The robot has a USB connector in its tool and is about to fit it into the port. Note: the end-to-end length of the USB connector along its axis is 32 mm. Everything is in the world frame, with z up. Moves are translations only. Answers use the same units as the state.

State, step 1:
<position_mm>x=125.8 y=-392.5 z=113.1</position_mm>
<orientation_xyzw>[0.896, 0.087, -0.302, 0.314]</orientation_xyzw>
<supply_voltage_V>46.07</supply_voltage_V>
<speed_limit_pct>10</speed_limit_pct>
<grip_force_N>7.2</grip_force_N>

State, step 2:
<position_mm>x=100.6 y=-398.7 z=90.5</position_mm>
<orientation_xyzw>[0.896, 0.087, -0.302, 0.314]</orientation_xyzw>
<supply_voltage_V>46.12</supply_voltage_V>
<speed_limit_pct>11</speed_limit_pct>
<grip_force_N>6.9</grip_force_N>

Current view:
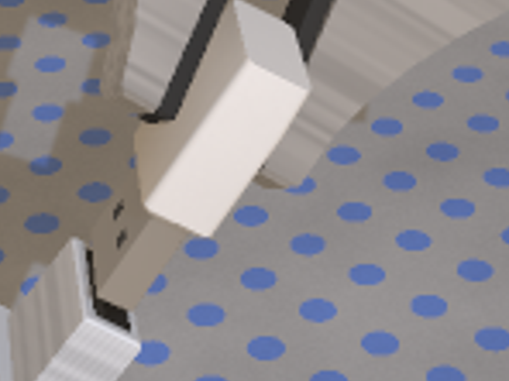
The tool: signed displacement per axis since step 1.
x=-25.2 y=-6.2 z=-22.6
